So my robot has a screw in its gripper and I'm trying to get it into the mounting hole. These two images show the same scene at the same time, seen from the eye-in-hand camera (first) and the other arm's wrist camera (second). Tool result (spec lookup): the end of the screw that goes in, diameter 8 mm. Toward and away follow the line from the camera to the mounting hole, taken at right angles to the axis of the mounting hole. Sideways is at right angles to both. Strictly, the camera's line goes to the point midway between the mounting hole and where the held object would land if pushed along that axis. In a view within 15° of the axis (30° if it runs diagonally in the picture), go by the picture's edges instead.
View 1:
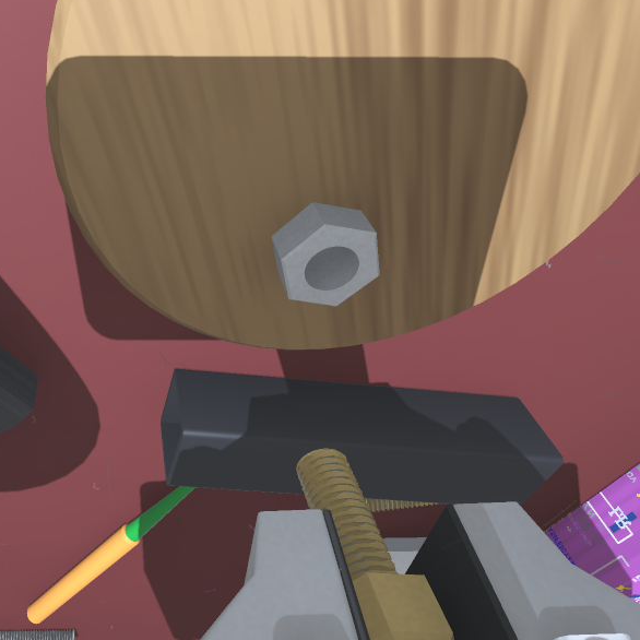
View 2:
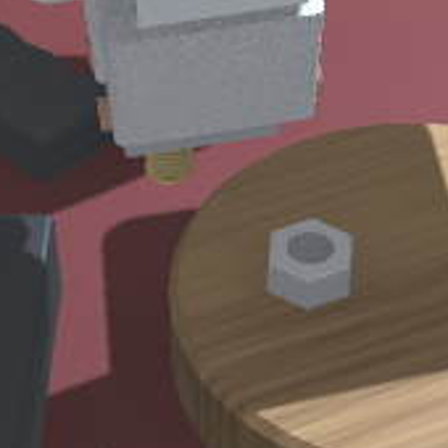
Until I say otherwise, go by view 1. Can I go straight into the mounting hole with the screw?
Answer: Not yet. Swing the screw's back end 3° left and 4° to the far side, pivoting on its tip. Shift the screw 12.8 mm right and 20.7 mm to the near side. Then slide it straight in.
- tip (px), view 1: (320, 464)
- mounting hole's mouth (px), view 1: (331, 269)
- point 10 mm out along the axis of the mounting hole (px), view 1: (353, 309)
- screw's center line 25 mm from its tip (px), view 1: (386, 626)
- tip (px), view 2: (168, 169)
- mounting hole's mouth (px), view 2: (310, 247)
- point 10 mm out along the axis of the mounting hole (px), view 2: (312, 204)
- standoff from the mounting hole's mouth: 18.5 mm
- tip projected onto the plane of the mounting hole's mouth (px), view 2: (171, 252)
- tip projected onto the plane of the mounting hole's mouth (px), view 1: (291, 379)
